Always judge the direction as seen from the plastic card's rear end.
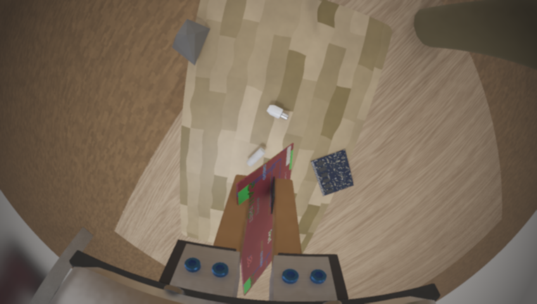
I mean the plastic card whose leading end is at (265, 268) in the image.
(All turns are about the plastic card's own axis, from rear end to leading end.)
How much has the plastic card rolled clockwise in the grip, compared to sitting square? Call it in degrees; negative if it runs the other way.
28
